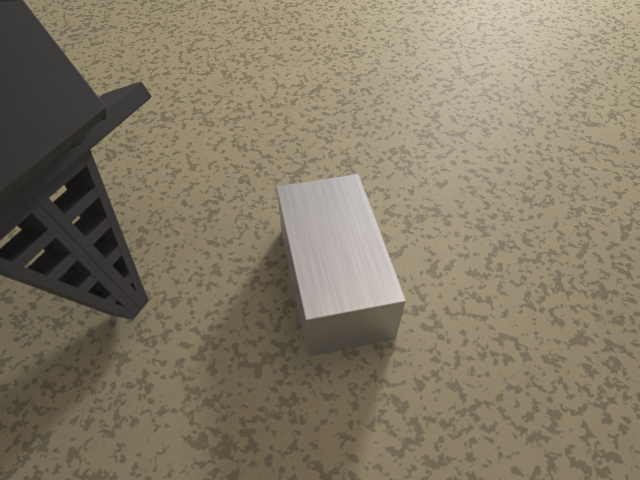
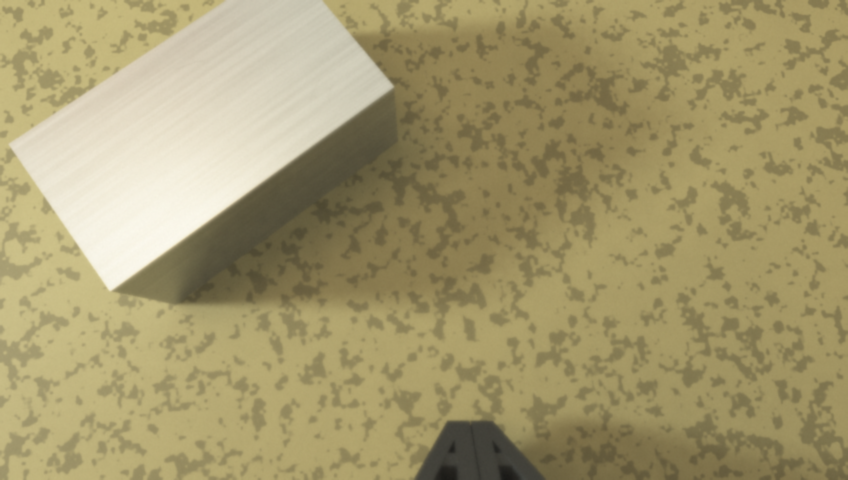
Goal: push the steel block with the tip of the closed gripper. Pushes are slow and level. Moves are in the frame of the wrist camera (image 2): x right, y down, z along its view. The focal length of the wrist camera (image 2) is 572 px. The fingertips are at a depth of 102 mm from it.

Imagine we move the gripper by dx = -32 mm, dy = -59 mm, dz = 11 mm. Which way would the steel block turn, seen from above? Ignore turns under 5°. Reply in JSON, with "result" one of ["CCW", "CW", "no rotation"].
{"result": "CCW"}

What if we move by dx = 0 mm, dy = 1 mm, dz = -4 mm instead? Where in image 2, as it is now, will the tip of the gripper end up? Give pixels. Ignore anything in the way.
(470, 467)

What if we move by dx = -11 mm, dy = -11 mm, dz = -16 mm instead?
(402, 420)
